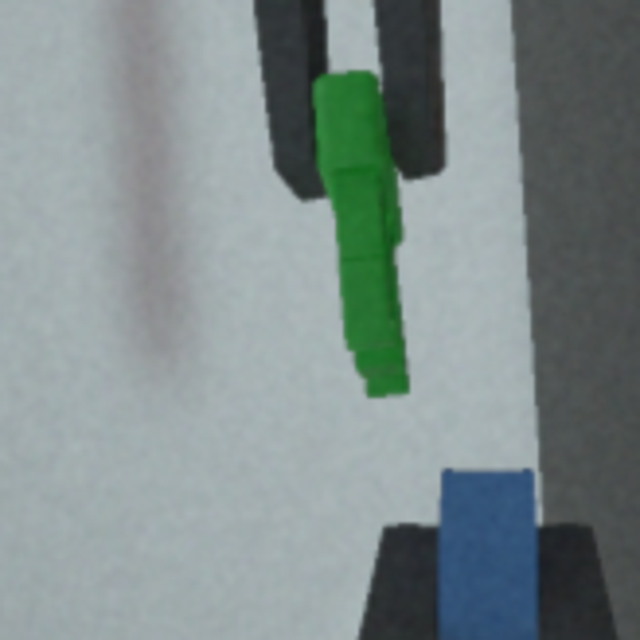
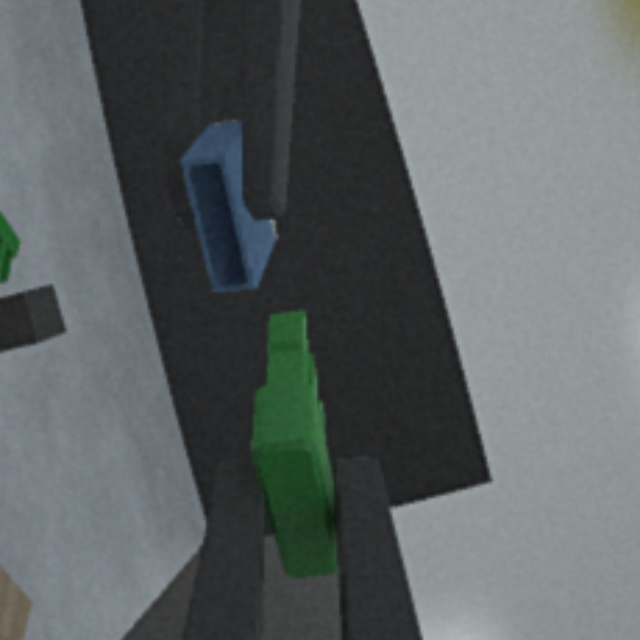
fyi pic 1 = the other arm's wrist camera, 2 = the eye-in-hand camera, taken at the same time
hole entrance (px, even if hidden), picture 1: x=487, y=488
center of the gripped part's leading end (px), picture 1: x=379, y=371
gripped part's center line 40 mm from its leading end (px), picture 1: x=357, y=123
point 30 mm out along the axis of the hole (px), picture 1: x=487, y=244
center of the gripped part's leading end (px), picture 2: x=297, y=365
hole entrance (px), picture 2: x=218, y=226
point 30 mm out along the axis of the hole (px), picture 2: x=180, y=294
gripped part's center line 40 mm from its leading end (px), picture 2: x=299, y=517
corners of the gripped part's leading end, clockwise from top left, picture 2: x=269, y=315, x=303, y=310, x=323, y=410, x=291, y=415
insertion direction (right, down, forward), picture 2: [0.14, -0.32, 0.94]
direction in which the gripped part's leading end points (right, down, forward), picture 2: [0.00, -0.38, 0.93]
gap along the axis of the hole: 19.4 mm
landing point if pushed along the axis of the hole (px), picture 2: x=309, y=315
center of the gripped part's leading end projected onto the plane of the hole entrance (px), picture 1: x=376, y=510
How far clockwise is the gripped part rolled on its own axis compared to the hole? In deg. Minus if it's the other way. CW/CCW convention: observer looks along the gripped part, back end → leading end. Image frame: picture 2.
1
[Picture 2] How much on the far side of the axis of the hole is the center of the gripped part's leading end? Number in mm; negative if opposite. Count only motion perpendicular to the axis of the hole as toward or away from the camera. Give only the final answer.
11.9
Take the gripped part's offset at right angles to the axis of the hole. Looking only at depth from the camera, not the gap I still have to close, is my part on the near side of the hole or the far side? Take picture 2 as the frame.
It's on the far side.
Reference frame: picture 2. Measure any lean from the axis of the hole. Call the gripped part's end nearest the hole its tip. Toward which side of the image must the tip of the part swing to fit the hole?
Right
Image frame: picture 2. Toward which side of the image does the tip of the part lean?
Left
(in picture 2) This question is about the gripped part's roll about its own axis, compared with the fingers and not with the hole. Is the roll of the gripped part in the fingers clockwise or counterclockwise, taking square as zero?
counterclockwise
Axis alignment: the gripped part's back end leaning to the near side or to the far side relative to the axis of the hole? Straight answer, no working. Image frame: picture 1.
far side
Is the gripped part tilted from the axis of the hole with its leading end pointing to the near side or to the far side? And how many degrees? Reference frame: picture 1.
near side, 5°
